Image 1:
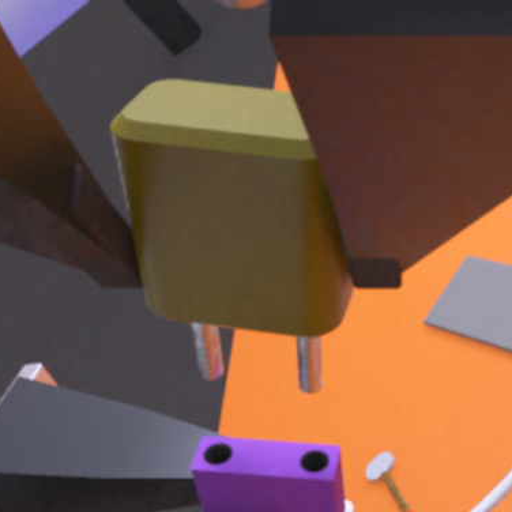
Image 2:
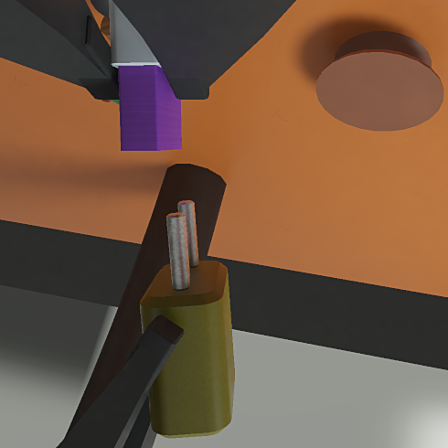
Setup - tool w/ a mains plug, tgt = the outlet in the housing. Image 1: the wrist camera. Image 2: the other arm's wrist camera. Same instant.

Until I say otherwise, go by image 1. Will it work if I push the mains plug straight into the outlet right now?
No. Swing the mains plug's tail end 3.6 deg to the left, pivoting on its leading end. Roll it 3.3 deg anticlockwise, as seen from its tail end. Move the mains plug 1.8 mm to the left and 6.2 mm toward the viewer. Then push it straight in.
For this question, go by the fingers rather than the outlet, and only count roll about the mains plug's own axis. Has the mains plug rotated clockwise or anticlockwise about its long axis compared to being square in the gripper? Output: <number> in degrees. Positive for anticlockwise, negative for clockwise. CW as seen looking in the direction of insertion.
-8.2
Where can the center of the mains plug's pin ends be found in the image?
(261, 380)
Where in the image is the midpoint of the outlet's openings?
(266, 457)
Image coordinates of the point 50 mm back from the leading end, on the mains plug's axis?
(235, 121)
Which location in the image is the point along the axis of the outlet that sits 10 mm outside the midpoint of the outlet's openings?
(259, 421)
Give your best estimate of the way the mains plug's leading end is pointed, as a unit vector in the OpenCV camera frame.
[-0.04, 0.74, 0.67]
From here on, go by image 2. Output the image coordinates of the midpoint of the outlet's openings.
(154, 149)
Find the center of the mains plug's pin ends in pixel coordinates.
(181, 207)
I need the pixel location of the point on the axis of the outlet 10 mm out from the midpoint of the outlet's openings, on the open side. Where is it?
(155, 190)
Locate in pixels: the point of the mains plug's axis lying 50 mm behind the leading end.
(196, 396)
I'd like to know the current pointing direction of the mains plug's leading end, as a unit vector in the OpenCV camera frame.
[-0.06, -0.99, -0.12]
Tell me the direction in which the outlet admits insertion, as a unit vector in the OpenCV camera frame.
[-0.01, -1.00, -0.08]
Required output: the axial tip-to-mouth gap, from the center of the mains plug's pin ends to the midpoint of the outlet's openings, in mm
14.3 mm
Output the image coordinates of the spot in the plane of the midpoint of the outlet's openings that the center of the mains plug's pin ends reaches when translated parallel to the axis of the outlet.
(179, 149)
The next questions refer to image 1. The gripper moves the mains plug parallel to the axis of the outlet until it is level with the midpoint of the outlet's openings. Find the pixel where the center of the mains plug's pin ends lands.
(270, 432)
